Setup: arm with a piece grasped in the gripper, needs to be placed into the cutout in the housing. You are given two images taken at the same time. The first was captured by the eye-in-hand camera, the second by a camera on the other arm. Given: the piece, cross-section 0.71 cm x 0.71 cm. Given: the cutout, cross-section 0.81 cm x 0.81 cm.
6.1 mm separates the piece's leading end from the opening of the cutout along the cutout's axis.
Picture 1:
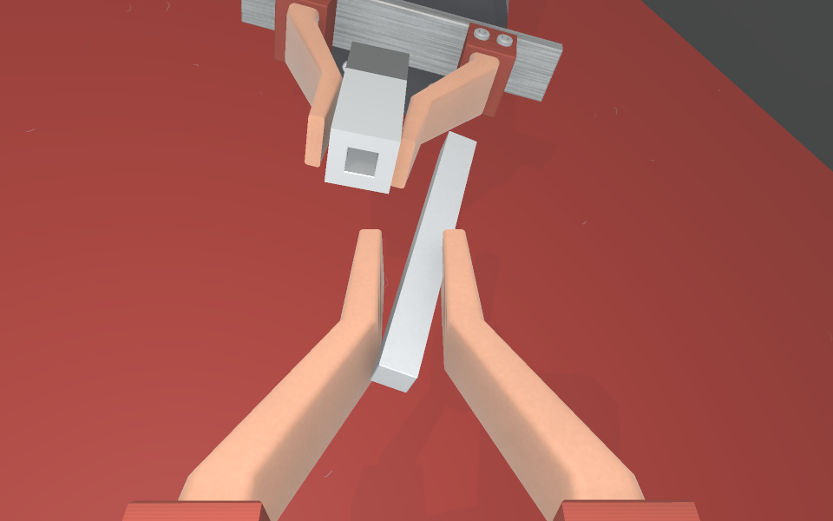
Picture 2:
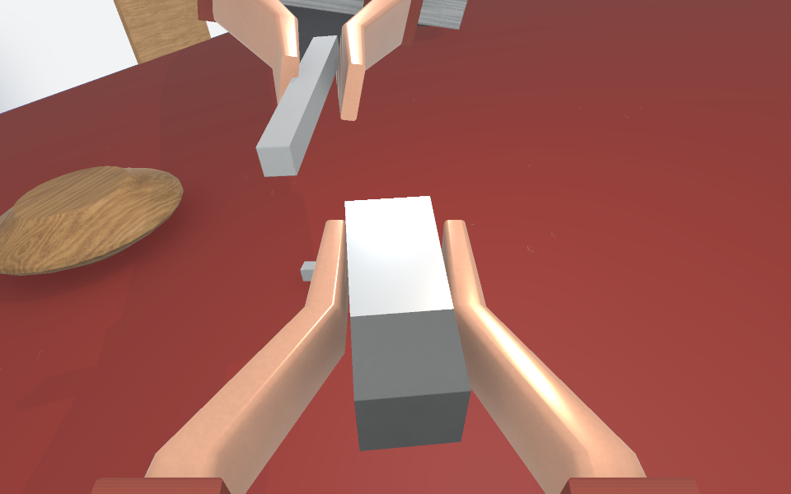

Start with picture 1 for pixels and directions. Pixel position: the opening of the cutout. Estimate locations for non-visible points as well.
(361, 162)
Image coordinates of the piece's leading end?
(458, 146)
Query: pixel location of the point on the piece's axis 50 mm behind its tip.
(411, 312)
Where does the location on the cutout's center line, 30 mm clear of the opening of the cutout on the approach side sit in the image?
(347, 242)
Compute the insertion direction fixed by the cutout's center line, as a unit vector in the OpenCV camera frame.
[0.04, -0.74, 0.68]
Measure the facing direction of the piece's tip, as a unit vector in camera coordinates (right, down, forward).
[0.22, -0.76, 0.61]
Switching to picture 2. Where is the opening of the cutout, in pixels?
(388, 229)
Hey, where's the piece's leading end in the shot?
(276, 162)
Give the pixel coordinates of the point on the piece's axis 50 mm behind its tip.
(318, 67)
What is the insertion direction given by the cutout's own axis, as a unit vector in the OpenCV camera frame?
[0.09, 0.72, -0.69]
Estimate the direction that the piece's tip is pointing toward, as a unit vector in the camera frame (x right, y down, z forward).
[-0.07, 0.64, -0.76]
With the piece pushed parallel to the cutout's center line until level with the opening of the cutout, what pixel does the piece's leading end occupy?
(274, 180)
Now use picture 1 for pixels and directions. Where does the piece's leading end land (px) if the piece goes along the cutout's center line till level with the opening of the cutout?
(458, 131)
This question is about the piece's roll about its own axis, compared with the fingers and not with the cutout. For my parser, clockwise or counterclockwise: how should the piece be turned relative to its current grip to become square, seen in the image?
counterclockwise
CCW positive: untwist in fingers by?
+16°
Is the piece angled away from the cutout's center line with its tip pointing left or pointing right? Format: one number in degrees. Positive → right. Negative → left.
+10
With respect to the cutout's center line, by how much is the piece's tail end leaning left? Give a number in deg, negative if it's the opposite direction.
+10
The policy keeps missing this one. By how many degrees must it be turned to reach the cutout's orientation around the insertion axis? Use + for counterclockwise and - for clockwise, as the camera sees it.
5°
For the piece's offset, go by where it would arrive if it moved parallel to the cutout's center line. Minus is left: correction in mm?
-24.4 mm
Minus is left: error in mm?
24.4 mm
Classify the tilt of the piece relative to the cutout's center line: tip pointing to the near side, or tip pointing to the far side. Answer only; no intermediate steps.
Near side
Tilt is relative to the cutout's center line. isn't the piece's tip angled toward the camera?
yes
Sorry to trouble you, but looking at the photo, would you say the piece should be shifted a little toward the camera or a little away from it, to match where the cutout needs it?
away
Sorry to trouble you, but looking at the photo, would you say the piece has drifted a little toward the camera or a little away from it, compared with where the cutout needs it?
toward
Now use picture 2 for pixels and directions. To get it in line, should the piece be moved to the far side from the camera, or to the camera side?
To the far side from the camera, 14.3 mm.
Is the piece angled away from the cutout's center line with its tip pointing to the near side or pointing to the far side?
Near side
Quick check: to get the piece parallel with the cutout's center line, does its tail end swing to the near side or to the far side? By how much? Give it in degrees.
Near side, 5°
